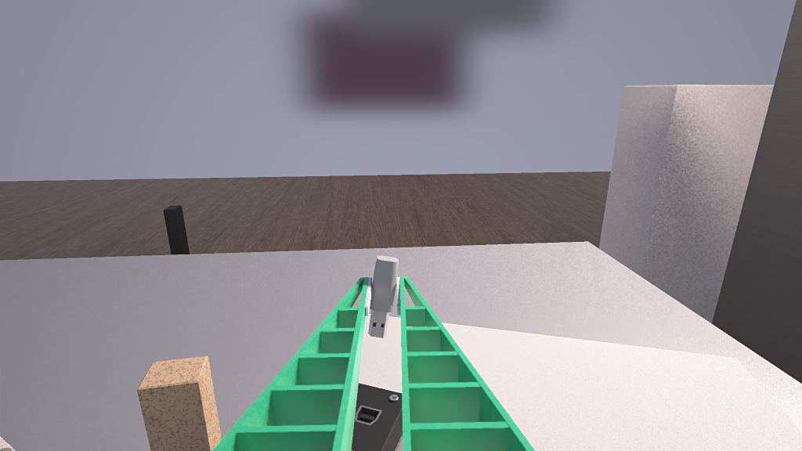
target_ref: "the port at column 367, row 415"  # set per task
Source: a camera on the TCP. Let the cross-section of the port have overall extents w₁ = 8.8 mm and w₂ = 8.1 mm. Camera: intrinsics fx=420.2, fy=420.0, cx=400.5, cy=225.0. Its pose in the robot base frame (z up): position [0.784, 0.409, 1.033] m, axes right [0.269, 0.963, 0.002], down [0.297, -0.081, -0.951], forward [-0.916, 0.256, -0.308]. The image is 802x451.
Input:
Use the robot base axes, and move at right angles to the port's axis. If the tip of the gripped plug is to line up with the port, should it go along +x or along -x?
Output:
+x
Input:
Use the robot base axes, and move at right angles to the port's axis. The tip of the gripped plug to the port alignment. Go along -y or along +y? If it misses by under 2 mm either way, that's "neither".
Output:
-y
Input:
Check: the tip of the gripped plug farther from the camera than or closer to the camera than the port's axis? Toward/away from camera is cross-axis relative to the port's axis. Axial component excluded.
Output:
farther
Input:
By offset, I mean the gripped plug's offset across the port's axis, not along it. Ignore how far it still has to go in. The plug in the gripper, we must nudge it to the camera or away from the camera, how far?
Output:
To the camera, 7.9 mm.
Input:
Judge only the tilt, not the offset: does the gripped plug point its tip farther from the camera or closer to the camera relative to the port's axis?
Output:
closer
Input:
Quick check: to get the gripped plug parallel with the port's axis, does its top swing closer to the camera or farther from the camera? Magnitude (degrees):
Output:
closer, 10°
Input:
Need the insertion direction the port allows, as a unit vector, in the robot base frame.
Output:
[0.00, 0.00, -1.00]
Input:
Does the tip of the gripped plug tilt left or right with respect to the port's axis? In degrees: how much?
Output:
left, 9°
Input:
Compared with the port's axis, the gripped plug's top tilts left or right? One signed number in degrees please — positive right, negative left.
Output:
9
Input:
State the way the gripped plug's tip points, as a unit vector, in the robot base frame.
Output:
[0.13, -0.18, -0.97]
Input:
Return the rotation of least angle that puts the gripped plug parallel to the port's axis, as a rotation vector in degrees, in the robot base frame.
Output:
[11, 8, 0]
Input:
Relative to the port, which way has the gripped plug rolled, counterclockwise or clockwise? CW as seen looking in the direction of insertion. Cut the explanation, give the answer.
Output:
counterclockwise
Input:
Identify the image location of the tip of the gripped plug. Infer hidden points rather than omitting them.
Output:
(377, 334)
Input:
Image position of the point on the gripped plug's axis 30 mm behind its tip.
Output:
(386, 268)
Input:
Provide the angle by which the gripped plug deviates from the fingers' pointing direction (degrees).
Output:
103°
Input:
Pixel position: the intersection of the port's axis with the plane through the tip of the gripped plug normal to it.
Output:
(365, 345)
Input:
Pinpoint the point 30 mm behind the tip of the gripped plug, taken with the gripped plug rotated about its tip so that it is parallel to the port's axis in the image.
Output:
(375, 271)
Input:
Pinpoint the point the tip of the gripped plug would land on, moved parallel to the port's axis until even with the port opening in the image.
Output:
(378, 402)
